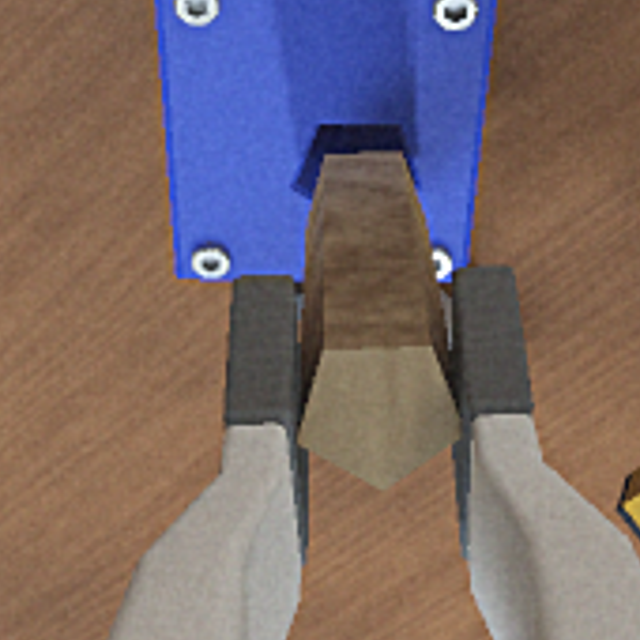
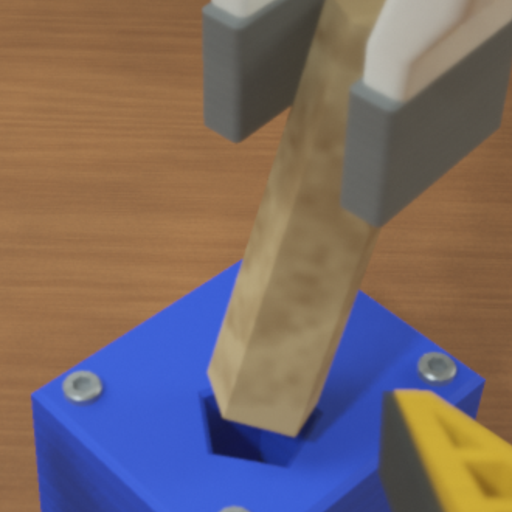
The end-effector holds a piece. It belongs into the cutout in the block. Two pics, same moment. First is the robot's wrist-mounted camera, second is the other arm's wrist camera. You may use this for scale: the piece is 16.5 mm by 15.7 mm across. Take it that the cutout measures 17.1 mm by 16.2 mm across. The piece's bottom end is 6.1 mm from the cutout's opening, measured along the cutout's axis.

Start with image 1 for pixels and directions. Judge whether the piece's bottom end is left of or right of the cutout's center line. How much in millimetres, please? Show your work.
Tip at (365, 202), cutout at (356, 171)
Gap along the axis ≈ 6.1 mm
Pushed straight in, it lands at (364, 175)
Its miss has a component of 7.4 px right
Scale that way ≈ 7.15 px/mm
Offset = 7.4 / 7.15 = 1.0 mm
=> 1.0 mm right
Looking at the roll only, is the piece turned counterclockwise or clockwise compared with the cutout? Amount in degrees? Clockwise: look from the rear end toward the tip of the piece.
4° counterclockwise
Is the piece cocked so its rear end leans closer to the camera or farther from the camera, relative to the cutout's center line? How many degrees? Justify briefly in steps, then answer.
Tip at (365, 202)
50 mm back along its center line: (377, 369)
If it were straight, that would be at (377, 487)
The difference has a component of 100.0 px closer to the camera
At about 6.39 px/mm, that's 100.0 / 6.39 = 15.6 mm
Its rear end leans asin(15.6 / 50) = 18° that way, so its tip points farther from the camera
=> 18° closer
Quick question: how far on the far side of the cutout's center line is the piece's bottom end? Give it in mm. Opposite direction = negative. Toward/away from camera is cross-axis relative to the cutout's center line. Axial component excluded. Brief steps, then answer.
Image 1: tip at (365, 202), cutout at (356, 171)
Image 2: tip at (261, 397), cutout at (257, 418)
Let g be the gap along the axis, d the offset away from image 1's camera, and s the offset to the right in image 1
s ≈ 1.0 mm
In image 1 it looks 4.3 mm out along the axis: 0.6 g + 0.8 d = 4.3
In image 2 it looks 2.9 mm out along the axis: 0.64 g - 0.61 d - 0.47 s = 2.9
Solving: g = 6.1 mm, d = 0.8 mm
=> 0.8
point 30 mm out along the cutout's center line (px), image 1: (361, 318)
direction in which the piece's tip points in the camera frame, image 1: [-0.04, -0.38, 0.92]
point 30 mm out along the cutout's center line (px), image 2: (270, 271)
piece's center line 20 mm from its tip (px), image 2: (301, 281)
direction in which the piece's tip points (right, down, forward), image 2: [-0.24, 0.85, 0.46]
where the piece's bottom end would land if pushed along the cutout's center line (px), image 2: (259, 425)
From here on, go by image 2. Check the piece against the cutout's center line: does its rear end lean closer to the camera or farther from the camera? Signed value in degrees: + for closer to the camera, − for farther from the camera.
-14
